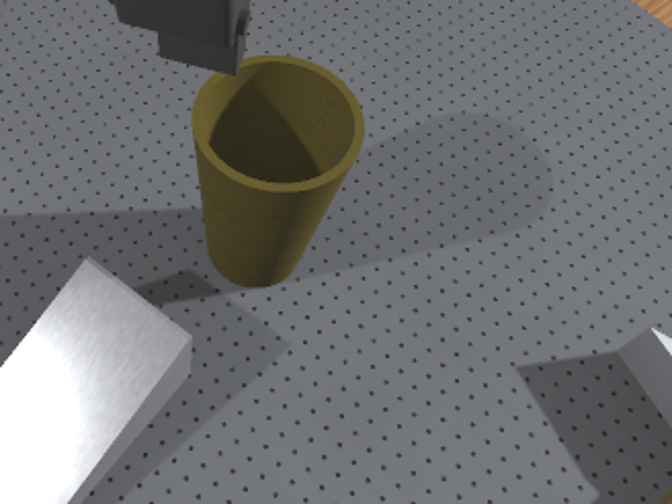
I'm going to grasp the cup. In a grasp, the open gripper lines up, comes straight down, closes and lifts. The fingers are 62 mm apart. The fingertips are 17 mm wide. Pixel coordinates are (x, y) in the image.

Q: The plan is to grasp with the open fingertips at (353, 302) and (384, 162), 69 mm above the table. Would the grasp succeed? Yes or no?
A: No
